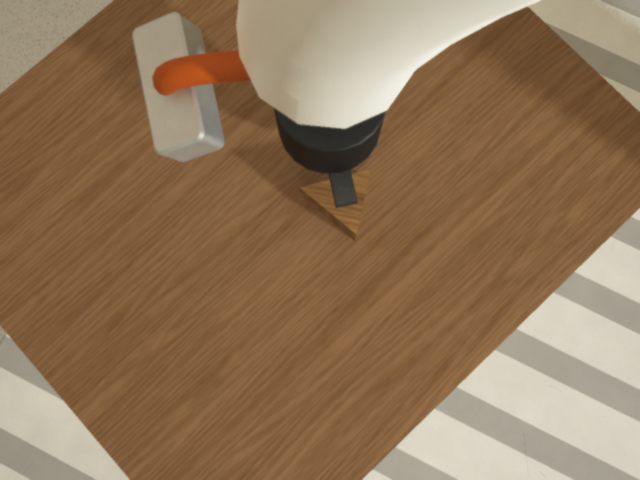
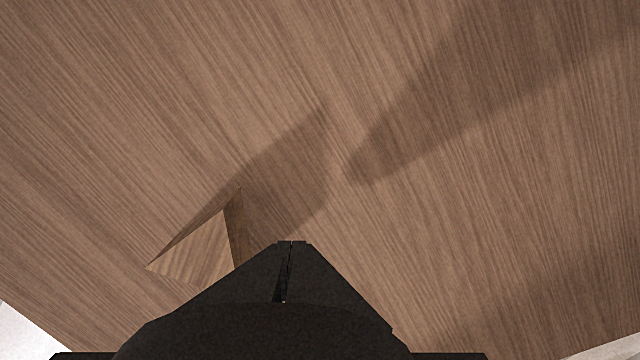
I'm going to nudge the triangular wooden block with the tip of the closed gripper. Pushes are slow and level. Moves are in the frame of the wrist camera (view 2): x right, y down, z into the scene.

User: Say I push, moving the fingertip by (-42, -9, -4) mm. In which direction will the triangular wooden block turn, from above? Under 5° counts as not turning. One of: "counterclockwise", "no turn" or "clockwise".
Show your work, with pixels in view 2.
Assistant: The push goes from (292, 250) to (194, 232).
In view 2, it goes mostly left.
The center of mass is at (213, 245). Projected to the push's height, it's at (208, 254).
The push's line passes above the center of mass.
Pushing left, above the center of mass, turns it counterclockwise.
Answer: counterclockwise

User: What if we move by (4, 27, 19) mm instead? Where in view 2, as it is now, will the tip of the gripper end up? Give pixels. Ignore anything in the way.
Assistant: (303, 291)

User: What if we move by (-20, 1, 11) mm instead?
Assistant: (254, 245)

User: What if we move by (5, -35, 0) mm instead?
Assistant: (303, 173)
